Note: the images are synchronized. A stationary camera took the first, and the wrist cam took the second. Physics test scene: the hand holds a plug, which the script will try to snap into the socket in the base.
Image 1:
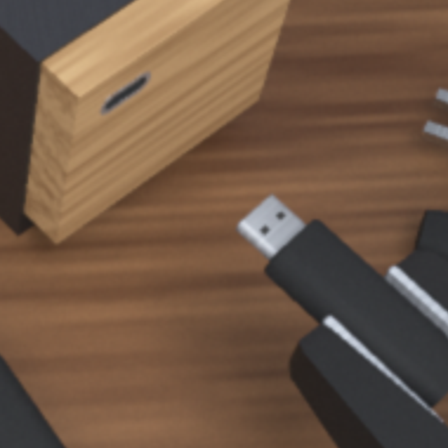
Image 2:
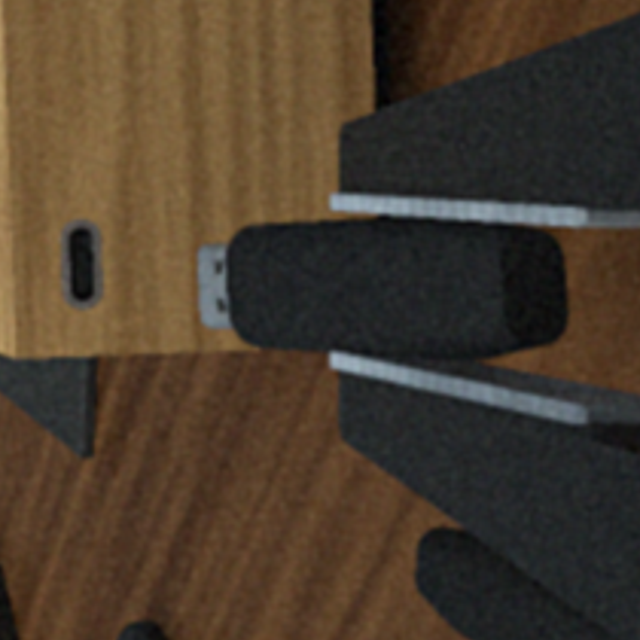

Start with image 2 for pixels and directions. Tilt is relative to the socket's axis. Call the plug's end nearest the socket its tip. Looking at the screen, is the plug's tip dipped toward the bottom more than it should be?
Yes
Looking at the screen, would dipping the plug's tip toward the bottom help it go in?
No
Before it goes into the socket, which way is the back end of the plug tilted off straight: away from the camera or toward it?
The back end is tilted 6° away from the camera.
